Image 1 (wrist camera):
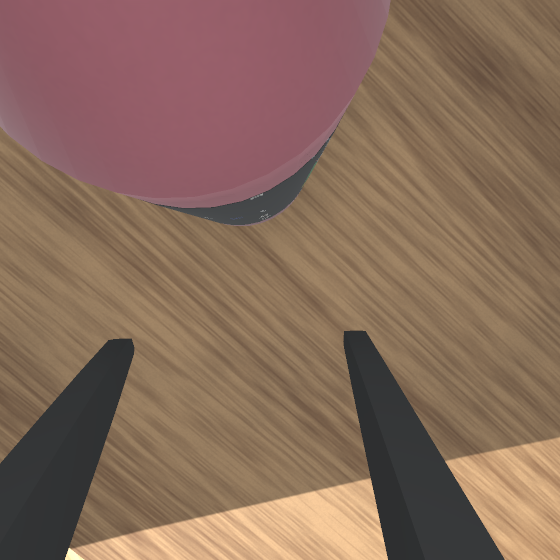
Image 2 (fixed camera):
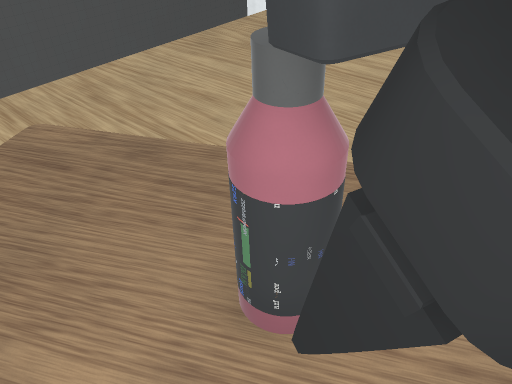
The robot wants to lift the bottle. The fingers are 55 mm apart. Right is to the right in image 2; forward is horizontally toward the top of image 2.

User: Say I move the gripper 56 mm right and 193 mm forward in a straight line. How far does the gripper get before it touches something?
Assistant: About 42 mm
